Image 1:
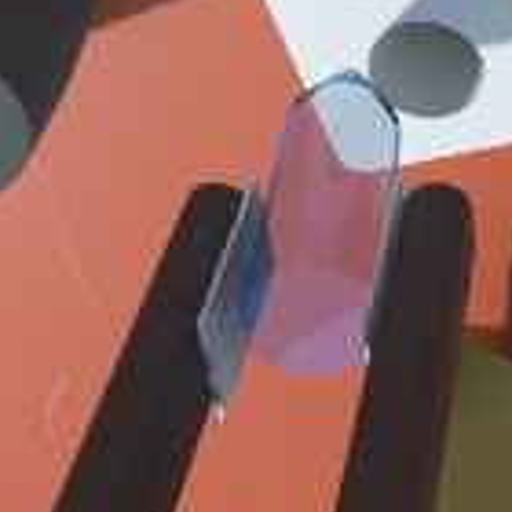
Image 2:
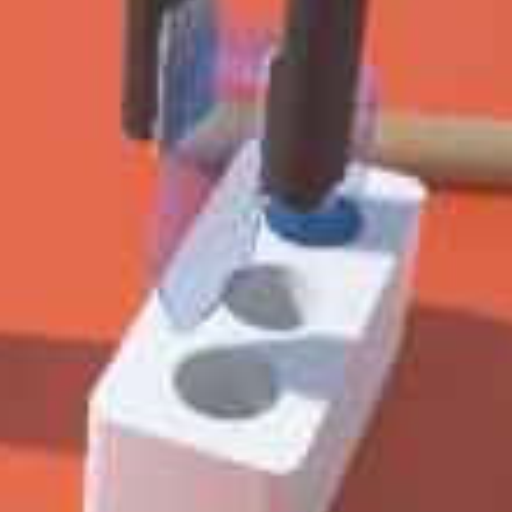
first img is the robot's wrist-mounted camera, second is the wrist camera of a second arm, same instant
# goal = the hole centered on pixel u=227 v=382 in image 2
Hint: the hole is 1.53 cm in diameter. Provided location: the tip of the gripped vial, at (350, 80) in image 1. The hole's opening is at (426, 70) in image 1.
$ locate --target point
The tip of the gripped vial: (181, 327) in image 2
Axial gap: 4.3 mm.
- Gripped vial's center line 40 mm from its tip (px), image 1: (320, 273)
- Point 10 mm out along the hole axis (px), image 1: (415, 114)
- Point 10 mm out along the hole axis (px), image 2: (232, 329)
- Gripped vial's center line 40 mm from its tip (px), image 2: (237, 102)
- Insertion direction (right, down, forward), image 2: [-0.02, 0.81, 0.59]
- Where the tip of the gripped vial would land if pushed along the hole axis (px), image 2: (179, 350)
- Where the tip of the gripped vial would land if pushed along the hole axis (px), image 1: (356, 62)
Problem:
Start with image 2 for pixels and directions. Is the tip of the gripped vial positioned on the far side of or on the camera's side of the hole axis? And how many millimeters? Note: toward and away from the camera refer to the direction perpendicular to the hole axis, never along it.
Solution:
Far side, 6 mm
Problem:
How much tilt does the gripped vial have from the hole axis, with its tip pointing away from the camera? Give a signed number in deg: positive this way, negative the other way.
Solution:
0.4
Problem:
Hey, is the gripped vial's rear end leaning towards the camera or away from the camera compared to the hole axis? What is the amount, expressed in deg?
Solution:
Towards, 0.4°
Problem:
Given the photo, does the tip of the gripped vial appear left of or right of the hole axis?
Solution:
Left
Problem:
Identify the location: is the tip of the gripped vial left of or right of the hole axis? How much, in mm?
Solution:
Left, 7 mm
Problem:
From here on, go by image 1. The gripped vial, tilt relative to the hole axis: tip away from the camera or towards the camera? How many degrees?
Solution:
Away, 5.0°
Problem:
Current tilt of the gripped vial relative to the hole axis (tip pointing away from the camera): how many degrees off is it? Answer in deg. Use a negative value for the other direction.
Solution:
5.0
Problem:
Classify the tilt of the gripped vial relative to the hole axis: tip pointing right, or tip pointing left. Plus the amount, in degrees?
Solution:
Left, 4.8°
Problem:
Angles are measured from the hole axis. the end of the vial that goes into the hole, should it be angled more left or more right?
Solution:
right
